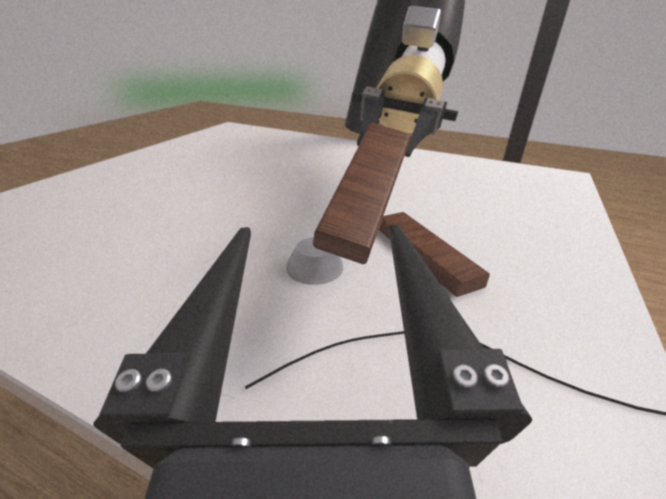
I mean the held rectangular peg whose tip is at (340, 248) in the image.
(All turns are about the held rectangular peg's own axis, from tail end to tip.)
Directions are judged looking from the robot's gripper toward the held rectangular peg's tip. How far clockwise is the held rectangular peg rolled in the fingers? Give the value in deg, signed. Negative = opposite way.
-6
